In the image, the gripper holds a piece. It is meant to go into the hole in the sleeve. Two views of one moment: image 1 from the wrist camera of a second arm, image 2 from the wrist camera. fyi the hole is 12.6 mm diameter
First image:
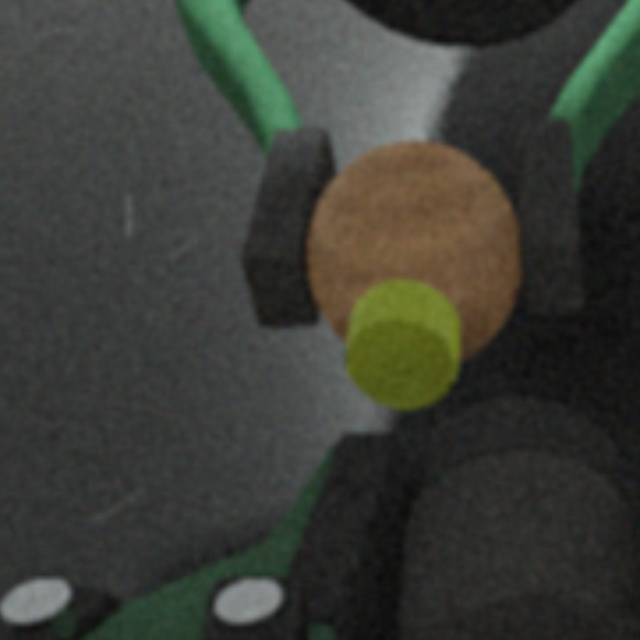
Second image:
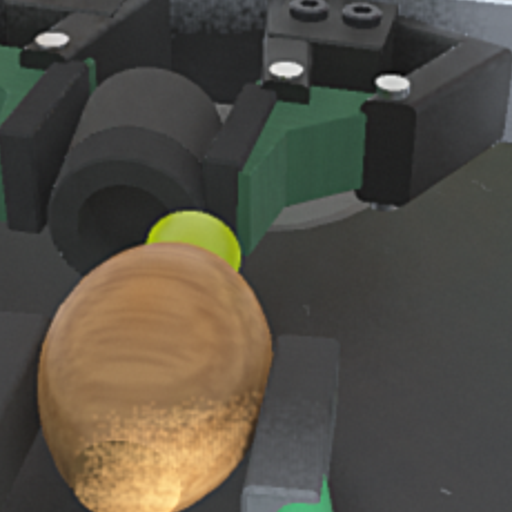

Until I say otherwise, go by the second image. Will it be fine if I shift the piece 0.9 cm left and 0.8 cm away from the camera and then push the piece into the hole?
No. Tilt the piece's tail end 3° right, pivoting on its leading end. Then make that move, and guide it straight in.

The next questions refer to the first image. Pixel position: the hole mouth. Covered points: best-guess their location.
(517, 486)

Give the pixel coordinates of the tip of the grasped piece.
(400, 365)

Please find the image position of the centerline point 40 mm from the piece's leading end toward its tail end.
(425, 198)

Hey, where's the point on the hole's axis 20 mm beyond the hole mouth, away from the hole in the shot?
(509, 376)

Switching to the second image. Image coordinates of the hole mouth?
(126, 228)

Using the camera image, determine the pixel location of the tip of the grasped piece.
(194, 250)

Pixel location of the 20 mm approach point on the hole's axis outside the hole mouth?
(100, 317)

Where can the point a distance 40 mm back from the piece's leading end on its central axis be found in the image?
(128, 472)

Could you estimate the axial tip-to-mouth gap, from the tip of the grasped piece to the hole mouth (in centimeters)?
1.4 cm

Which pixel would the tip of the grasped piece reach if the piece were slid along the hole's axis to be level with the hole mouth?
(206, 191)

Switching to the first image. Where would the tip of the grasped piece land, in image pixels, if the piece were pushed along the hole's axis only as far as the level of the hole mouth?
(395, 443)
